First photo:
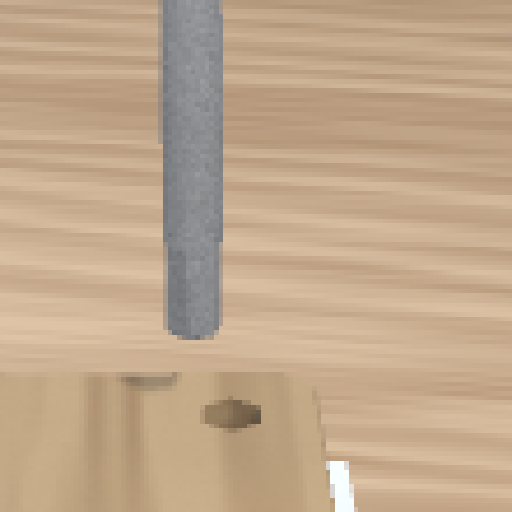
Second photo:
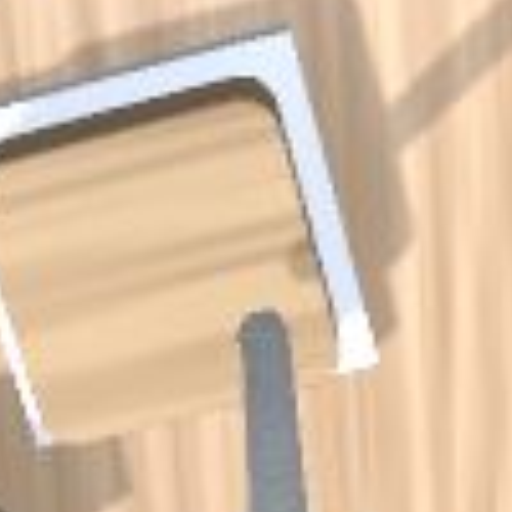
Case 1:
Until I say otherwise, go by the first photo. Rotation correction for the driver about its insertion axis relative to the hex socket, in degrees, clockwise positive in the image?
-12.7
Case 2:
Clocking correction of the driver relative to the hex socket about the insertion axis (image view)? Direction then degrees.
CCW 12.7 deg
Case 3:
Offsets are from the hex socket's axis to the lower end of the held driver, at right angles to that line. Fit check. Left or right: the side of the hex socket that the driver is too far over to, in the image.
Left
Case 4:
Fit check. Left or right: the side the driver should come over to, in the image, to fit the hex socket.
Right
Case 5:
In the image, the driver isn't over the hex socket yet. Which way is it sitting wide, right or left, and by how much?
Left, 3.9 mm
